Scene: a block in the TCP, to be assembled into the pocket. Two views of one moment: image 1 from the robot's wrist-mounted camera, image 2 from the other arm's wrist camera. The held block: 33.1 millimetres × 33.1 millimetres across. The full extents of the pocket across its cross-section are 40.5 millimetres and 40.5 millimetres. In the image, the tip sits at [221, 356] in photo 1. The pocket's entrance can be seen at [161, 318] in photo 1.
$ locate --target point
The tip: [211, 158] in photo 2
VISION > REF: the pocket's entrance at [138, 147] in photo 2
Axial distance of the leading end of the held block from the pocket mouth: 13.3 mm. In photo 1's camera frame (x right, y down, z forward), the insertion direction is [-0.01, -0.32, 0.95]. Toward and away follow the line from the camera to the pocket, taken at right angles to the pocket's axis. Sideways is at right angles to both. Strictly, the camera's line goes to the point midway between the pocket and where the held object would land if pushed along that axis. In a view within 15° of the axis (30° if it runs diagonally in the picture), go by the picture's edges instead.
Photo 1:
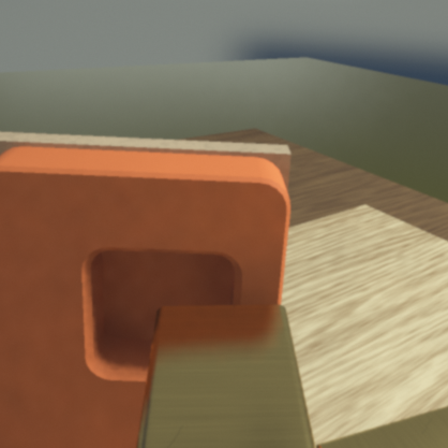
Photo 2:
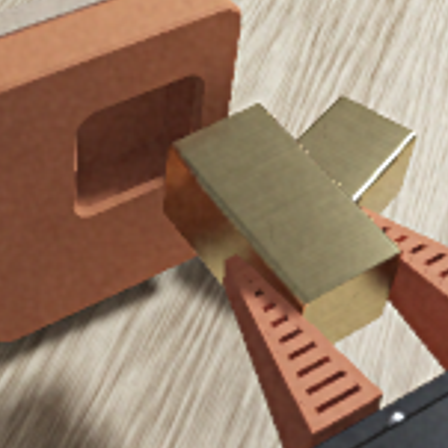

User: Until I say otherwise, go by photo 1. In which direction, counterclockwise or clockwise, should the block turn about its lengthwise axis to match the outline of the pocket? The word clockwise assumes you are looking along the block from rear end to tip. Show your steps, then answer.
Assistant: Across its tip, its midline runs from [158, 357] to [284, 355]
Matched to the pocket, that would run from [158, 355] to [283, 358]
So it's rolled about 3° counterclockwise
=> Clockwise
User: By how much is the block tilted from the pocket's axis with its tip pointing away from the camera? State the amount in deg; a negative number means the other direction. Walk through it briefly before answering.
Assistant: If it were straight, the block would be seen about 39° from end-on
It's seen about 42° from end-on
Its rear end leans 42 - 39 = 3° farther from the camera, so its tip points closer to the camera
=> -3
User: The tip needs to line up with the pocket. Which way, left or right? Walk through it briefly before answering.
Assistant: Tip at [221, 356], pocket at [161, 318]
Gap along the axis ≈ 13.3 mm
Pushed straight in, it lands at [221, 325]
Its miss has a component of 60.1 px right
Scale that way ≈ 3.48 px/mm
Offset = 60.1 / 3.48 = 17.3 mm
=> Left
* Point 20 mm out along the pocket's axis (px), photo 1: [153, 367]
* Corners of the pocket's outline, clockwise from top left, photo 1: [88, 252], [236, 258], [228, 378], [92, 374]
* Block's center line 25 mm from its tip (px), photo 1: [224, 439]
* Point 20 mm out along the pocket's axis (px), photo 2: [175, 190]
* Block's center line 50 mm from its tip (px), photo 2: [317, 279]
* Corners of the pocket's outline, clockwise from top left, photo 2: [80, 122], [200, 75], [189, 169], [78, 216]
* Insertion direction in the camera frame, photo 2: [-0.50, -0.60, 0.62]
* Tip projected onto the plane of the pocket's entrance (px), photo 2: [186, 131]
